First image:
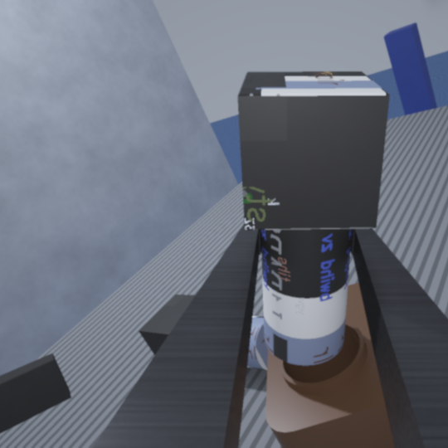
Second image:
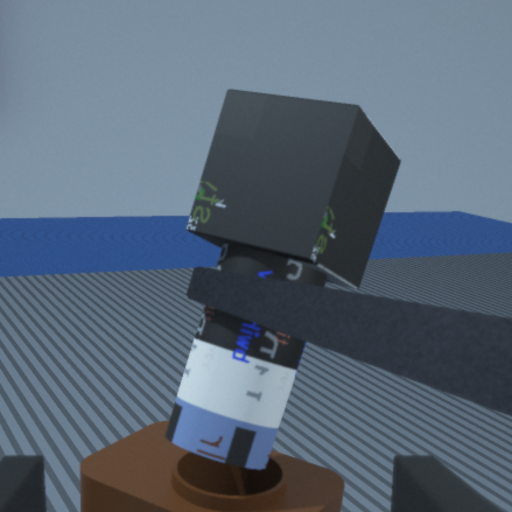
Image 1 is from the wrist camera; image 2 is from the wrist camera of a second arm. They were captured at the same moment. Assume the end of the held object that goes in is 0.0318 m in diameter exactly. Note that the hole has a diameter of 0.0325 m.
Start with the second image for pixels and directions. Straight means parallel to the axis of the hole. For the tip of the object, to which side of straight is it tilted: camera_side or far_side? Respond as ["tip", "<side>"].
["tip", "camera_side"]

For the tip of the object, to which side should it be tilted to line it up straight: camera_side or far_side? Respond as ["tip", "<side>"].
["tip", "far_side"]

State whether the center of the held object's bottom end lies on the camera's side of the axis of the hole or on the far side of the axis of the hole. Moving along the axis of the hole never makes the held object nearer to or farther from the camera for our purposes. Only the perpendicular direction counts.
Camera's side

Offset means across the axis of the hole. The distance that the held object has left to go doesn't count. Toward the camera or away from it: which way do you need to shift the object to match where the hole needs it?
Away

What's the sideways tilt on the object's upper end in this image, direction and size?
Right, 13°

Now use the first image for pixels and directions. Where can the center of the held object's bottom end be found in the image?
(304, 335)

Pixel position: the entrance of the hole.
(320, 350)

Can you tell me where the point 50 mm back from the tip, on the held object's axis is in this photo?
(306, 225)

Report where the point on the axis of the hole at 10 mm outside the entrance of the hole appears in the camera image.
(312, 331)

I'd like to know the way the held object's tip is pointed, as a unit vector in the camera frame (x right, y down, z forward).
[0.00, 0.89, 0.46]

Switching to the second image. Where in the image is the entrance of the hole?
(229, 469)

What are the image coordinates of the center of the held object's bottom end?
(215, 450)

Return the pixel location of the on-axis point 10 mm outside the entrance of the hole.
(232, 439)

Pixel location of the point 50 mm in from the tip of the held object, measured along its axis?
(266, 289)

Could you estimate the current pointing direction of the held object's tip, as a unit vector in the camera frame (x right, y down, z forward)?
[-0.29, 0.95, 0.12]

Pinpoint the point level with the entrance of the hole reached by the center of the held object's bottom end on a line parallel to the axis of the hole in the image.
(213, 471)

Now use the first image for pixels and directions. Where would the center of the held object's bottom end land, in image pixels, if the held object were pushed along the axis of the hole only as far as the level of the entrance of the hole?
(310, 348)

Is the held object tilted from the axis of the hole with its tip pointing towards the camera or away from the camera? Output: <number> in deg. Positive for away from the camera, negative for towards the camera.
8
